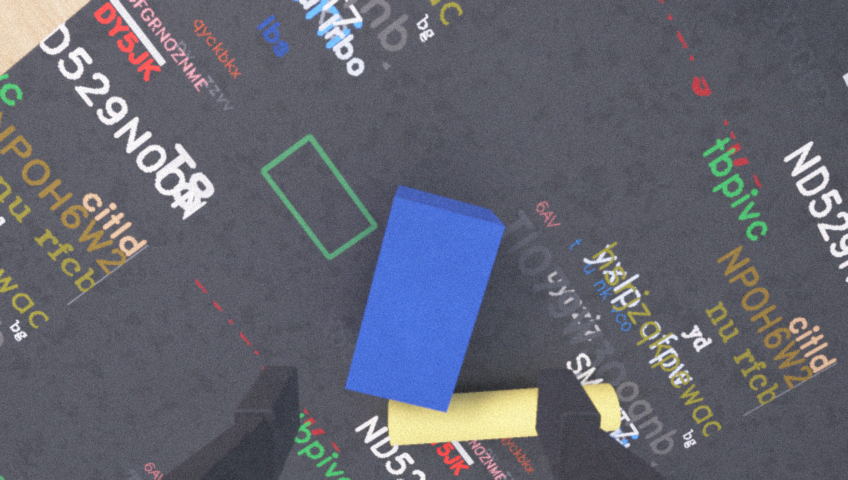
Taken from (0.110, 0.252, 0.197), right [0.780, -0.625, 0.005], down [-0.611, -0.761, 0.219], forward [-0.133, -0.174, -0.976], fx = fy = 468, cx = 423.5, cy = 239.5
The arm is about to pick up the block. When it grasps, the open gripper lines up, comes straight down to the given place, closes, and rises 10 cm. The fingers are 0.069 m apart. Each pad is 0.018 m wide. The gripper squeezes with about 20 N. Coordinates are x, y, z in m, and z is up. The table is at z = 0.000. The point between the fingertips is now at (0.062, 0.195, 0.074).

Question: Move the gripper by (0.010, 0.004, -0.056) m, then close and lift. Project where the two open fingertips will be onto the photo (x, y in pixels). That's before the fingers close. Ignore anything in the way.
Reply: (347, 301) and (517, 303)

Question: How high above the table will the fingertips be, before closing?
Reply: 0.018 m

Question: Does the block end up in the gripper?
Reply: Yes.

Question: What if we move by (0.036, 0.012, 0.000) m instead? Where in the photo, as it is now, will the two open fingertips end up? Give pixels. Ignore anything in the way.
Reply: (367, 291) and (617, 294)

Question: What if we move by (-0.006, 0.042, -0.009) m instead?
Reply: (197, 292) and (432, 295)
